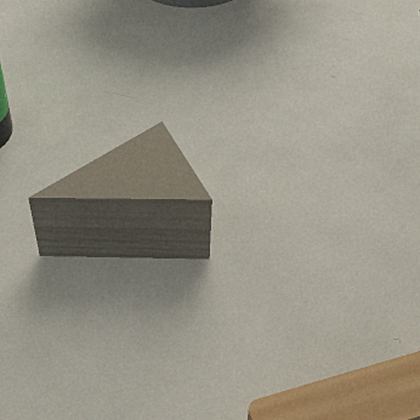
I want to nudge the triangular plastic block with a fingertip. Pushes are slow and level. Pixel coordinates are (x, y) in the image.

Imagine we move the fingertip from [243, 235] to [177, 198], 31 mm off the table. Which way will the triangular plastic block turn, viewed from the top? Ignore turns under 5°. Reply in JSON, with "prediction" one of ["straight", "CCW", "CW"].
{"prediction": "CCW"}
